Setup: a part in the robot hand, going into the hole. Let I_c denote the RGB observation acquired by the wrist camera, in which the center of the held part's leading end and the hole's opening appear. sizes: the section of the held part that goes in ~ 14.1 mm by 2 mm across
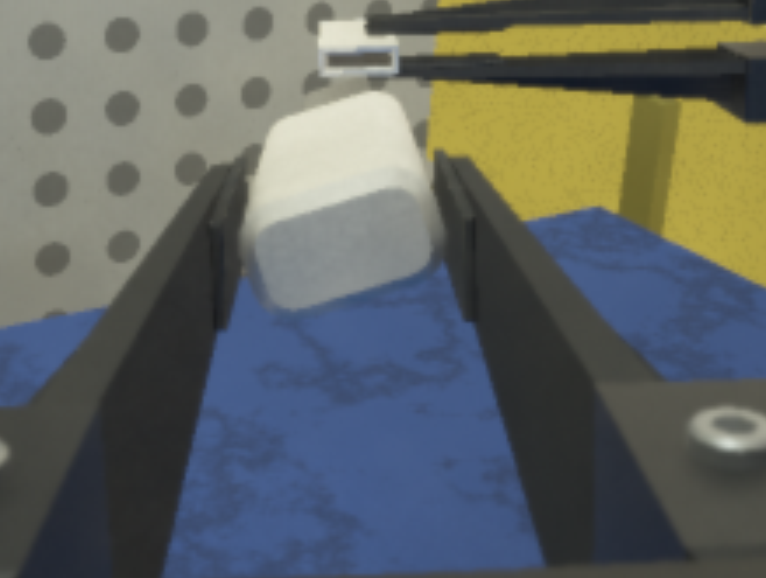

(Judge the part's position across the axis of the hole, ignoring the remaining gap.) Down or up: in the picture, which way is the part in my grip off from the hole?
down
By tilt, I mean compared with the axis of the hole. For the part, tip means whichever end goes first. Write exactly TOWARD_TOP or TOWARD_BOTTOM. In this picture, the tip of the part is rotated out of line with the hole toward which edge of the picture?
TOWARD_BOTTOM
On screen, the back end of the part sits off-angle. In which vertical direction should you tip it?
Down
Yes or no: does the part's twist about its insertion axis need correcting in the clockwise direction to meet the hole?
Yes
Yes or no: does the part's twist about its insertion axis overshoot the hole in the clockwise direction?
No
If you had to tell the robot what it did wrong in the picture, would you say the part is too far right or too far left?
I'd say it's too far left.
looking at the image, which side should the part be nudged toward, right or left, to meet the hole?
right
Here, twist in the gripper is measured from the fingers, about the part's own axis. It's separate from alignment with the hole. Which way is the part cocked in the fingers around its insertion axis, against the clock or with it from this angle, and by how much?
Against the clock, 15.7°
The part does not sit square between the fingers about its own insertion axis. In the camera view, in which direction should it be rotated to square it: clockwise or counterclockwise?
Clockwise
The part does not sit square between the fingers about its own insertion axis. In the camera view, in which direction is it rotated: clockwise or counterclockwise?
Counterclockwise
